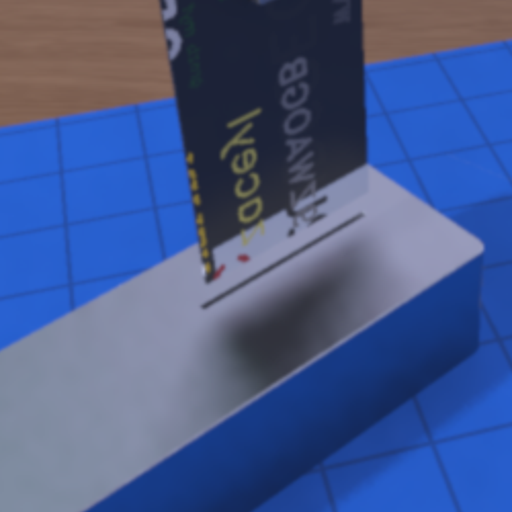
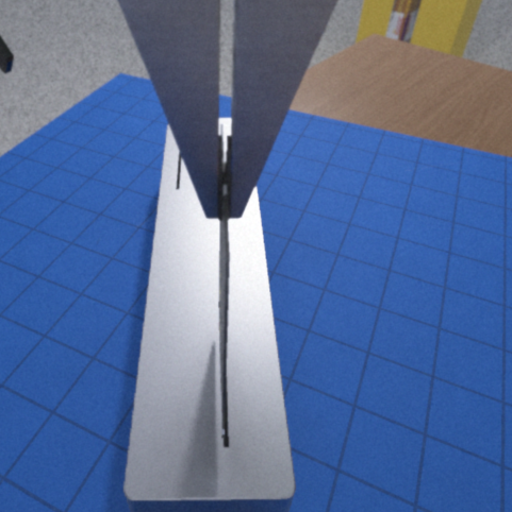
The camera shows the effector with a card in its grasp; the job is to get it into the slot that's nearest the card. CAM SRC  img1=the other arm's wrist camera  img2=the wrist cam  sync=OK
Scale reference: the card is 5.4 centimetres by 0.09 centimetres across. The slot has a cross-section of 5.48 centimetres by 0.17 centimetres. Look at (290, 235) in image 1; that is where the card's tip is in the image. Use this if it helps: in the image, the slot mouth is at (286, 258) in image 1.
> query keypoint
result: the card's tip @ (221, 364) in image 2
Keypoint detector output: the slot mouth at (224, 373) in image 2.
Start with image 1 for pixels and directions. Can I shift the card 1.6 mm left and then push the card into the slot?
Yes. It's already straight, so go ahead.
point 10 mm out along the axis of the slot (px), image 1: (283, 229)
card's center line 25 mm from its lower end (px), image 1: (283, 160)
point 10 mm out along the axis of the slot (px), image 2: (224, 359)
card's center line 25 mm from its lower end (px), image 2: (221, 323)
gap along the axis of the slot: 8.1 mm
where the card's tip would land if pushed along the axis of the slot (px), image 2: (220, 376)
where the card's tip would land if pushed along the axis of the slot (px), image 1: (292, 258)

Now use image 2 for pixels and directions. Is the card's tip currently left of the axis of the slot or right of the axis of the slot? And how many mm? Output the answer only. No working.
1.2 mm left

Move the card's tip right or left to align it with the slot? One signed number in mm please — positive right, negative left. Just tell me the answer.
1.2
